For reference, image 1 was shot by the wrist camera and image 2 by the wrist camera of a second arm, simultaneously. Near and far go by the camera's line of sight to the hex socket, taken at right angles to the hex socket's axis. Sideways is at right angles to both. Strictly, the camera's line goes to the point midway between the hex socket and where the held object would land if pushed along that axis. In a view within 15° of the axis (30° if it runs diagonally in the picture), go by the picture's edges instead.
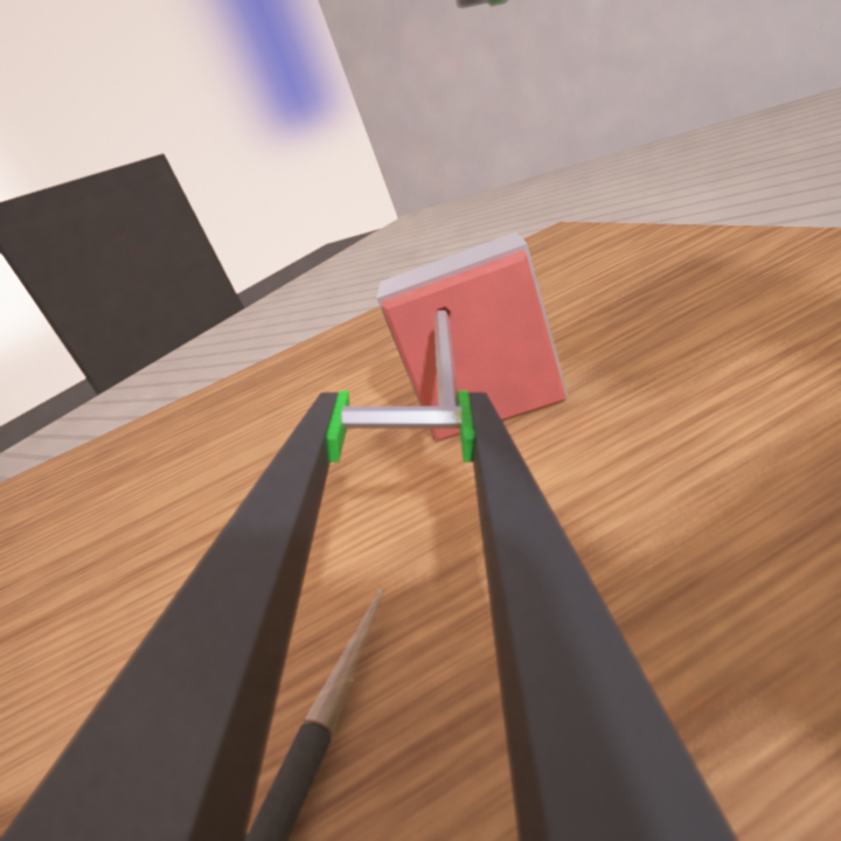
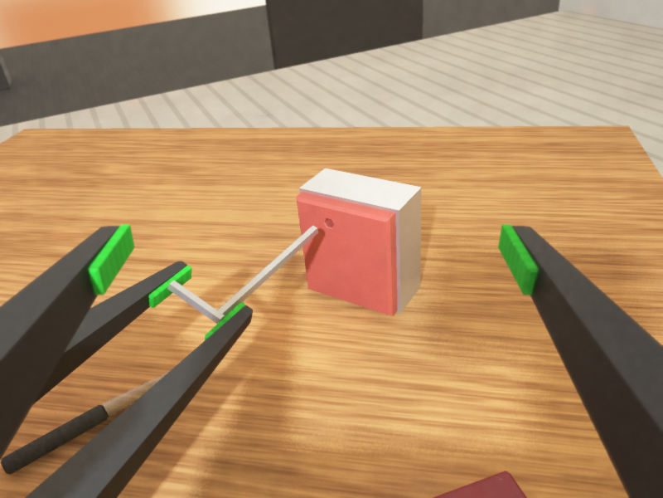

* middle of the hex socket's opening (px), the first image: (443, 314)
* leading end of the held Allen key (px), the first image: (441, 316)
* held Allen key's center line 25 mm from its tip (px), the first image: (444, 350)
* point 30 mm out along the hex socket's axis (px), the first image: (448, 349)
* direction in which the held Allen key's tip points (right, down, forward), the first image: [0.00, -0.49, 0.87]
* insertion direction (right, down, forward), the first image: [-0.01, -0.45, 0.89]
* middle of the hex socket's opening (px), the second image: (328, 223)
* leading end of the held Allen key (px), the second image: (314, 229)
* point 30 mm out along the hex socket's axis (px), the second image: (287, 260)
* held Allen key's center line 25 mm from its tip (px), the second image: (277, 262)
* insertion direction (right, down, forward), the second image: [0.52, -0.51, 0.69]
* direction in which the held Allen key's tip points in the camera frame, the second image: [0.53, -0.53, 0.66]
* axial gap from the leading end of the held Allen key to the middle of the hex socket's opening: 10.3 mm
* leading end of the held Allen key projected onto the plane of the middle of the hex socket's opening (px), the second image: (328, 217)
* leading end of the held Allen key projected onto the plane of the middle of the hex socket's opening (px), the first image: (440, 306)
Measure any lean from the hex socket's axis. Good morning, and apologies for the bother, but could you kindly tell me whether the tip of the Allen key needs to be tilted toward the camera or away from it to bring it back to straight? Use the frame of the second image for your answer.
Away
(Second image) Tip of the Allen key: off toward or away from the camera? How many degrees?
Toward, 2°
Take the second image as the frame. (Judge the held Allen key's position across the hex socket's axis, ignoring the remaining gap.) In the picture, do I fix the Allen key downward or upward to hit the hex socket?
Fix it downward in the picture.
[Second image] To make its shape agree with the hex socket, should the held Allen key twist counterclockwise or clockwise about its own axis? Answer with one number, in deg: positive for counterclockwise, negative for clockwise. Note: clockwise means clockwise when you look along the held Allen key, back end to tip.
20
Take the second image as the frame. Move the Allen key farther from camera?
Yes
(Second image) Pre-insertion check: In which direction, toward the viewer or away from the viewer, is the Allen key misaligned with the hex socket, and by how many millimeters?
Toward the viewer, 1.9 mm
